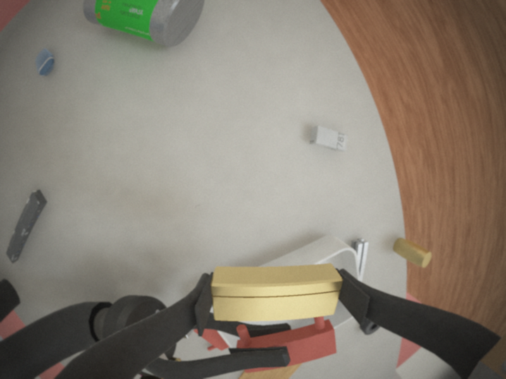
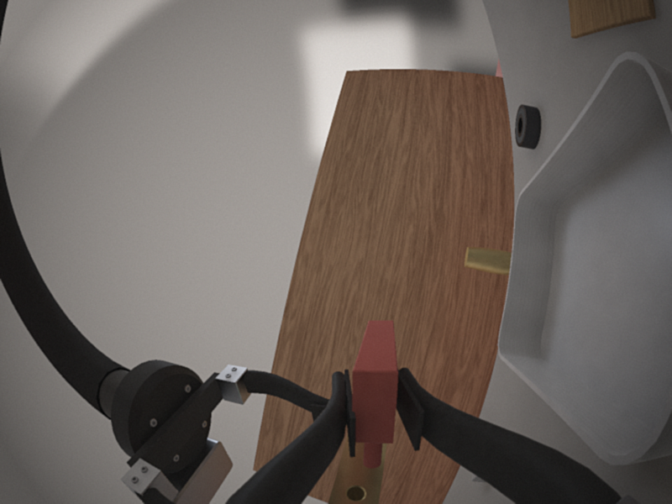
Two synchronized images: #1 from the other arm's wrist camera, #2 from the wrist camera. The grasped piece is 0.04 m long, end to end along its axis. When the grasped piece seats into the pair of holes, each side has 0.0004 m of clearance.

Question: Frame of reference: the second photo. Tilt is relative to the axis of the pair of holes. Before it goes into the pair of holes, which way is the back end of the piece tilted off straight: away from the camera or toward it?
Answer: The back end is tilted 14° away from the camera.
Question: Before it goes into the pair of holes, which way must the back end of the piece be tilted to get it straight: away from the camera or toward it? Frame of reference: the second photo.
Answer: The back end must be tilted 14° toward the camera.
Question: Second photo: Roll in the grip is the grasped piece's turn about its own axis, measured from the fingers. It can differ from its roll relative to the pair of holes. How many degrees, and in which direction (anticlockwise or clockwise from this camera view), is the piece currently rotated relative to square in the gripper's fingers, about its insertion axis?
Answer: 11°, clockwise
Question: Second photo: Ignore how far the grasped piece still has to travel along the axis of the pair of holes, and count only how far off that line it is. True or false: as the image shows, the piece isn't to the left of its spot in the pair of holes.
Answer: True
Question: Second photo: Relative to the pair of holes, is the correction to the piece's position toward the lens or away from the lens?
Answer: Toward the lens
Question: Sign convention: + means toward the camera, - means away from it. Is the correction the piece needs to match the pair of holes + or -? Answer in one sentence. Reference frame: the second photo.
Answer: The correction is +.
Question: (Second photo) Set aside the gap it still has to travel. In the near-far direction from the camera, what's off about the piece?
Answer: It's too far from the camera.
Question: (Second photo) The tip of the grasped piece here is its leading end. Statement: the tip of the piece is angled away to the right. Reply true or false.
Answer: true
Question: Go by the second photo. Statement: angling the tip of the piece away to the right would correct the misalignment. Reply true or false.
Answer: false
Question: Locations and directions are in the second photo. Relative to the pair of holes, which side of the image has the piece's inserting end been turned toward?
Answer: Right
